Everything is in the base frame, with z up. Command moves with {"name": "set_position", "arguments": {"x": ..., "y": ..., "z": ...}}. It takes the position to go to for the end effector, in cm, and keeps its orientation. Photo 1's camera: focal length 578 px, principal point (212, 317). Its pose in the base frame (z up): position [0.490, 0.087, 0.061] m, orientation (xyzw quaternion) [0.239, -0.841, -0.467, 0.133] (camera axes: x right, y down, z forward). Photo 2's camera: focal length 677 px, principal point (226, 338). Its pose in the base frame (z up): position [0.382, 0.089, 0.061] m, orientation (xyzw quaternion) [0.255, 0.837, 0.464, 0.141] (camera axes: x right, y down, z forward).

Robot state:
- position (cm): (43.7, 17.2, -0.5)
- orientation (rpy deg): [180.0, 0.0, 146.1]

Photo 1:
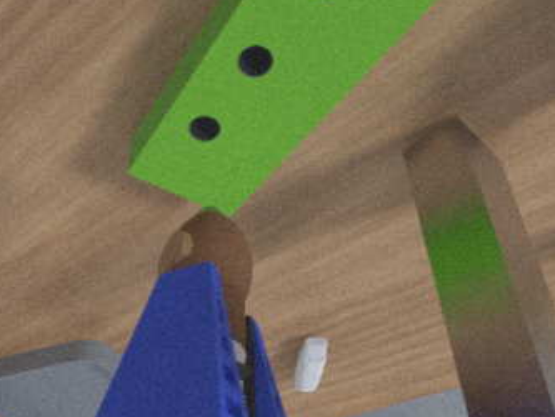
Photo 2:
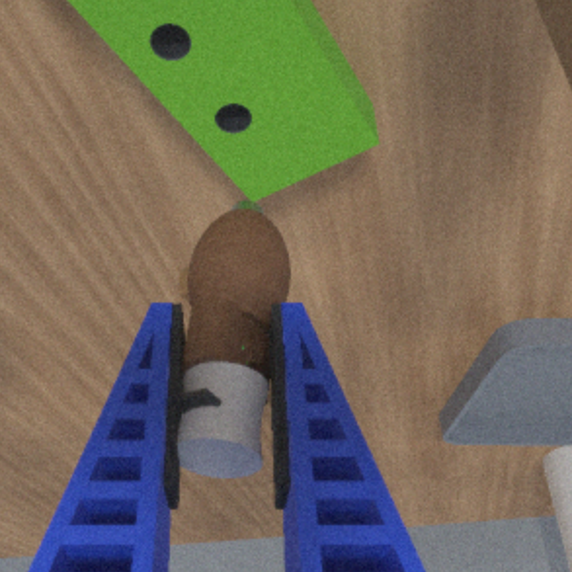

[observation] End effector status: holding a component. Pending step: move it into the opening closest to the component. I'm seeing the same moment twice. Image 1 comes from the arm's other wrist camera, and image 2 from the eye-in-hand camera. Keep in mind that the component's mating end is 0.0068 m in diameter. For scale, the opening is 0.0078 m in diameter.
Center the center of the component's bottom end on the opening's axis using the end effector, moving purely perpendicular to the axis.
{"name": "set_position", "arguments": {"x": 43.9, "y": 17.1, "z": -0.5}}
